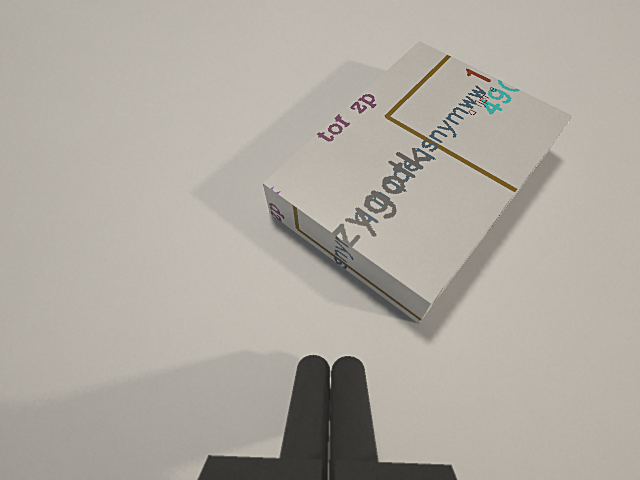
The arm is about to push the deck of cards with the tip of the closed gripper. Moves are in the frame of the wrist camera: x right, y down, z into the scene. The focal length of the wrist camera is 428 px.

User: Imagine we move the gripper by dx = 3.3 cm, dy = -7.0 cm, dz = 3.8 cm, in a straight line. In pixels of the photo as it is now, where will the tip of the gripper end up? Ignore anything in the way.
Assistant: [419, 155]

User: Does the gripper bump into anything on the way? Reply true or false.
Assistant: true

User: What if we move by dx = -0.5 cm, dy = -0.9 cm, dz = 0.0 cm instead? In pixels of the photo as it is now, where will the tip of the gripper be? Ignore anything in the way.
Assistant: [310, 350]
